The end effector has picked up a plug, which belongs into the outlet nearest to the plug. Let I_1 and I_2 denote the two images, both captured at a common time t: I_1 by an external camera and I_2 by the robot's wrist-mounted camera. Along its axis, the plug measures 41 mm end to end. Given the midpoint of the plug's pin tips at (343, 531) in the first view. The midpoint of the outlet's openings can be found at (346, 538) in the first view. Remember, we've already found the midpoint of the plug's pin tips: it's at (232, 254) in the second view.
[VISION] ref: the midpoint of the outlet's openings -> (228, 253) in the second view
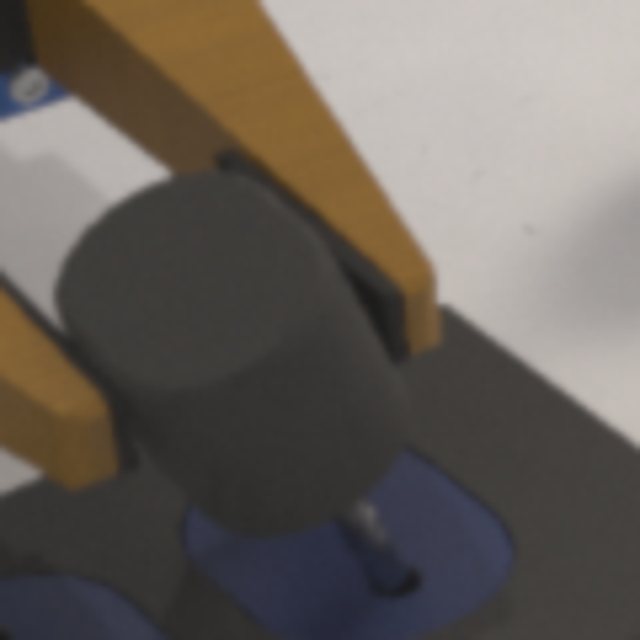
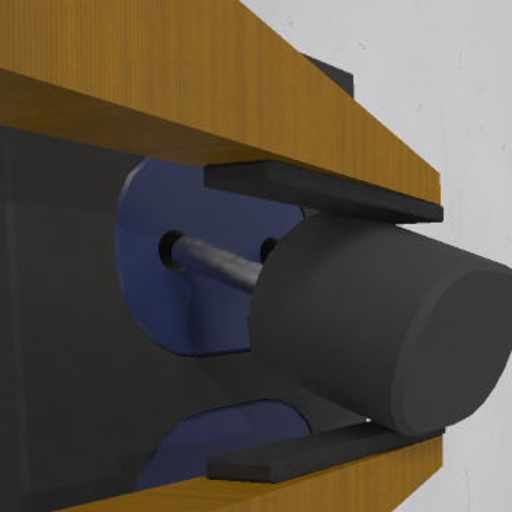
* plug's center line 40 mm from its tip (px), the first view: (193, 285)
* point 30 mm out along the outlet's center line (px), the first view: (321, 306)
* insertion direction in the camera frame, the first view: [0.00, 0.79, 0.61]
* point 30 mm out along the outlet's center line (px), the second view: (402, 245)
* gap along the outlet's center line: 0.0010 m
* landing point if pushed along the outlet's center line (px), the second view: (227, 254)
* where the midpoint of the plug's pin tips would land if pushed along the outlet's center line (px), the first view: (343, 538)
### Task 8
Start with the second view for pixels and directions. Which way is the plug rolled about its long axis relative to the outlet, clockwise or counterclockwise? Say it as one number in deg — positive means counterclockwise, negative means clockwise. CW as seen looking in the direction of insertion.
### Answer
-3
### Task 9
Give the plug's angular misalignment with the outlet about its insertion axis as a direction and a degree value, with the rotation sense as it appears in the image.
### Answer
clockwise 3 deg
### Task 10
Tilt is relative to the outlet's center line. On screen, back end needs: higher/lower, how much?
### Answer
Higher, 20°
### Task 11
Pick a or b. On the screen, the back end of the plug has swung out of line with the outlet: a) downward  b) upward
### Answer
a
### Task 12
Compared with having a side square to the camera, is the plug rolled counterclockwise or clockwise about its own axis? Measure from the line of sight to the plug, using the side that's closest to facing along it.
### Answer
counterclockwise
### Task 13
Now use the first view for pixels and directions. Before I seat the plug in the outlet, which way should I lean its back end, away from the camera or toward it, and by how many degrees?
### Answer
Away from the camera, by 11 degrees.
